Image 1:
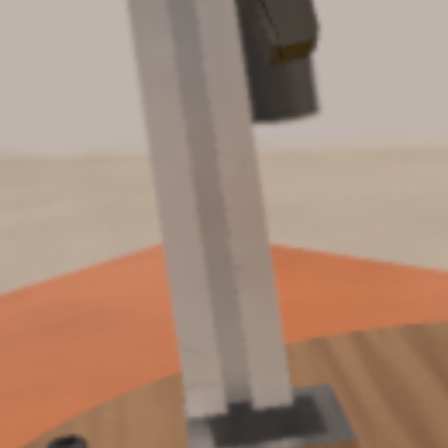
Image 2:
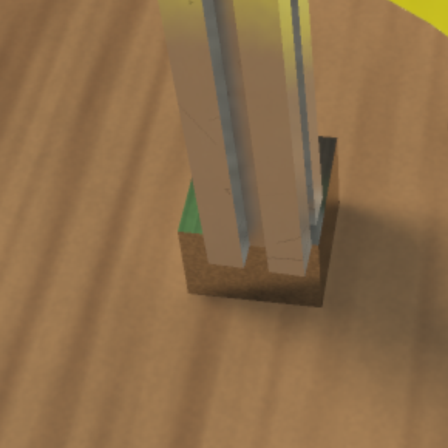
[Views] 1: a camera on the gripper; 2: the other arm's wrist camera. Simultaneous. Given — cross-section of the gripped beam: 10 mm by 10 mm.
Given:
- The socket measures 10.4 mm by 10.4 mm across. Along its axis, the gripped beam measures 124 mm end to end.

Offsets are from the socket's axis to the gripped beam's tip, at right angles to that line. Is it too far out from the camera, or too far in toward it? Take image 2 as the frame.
Too far in toward the camera, 6.7 mm.

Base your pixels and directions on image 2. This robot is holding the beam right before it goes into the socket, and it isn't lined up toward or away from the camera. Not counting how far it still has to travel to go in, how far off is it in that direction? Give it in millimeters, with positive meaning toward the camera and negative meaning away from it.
+6.7 mm

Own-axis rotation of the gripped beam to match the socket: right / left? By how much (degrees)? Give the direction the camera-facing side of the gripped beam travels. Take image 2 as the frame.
Right, 2°

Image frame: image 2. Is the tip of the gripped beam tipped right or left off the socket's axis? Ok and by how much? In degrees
Right, 1°

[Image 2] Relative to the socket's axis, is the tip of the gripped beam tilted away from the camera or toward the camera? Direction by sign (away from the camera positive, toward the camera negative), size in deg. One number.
+4

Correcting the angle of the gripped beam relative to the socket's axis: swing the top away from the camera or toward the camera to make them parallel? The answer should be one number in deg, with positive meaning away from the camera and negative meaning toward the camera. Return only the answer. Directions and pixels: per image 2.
+4
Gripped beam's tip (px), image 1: (238, 395)
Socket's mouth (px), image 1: (265, 421)
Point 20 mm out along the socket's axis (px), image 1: (234, 213)
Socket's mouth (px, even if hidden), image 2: (259, 183)
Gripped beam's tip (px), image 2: (266, 229)
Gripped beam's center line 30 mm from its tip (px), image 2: (241, 35)
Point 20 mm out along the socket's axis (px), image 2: (246, 51)
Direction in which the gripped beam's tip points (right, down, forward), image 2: [0.07, 0.64, 0.77]
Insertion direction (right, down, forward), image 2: [0.06, 0.69, 0.73]
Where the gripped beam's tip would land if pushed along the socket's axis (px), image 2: (266, 232)
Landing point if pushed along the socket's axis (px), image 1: (239, 400)
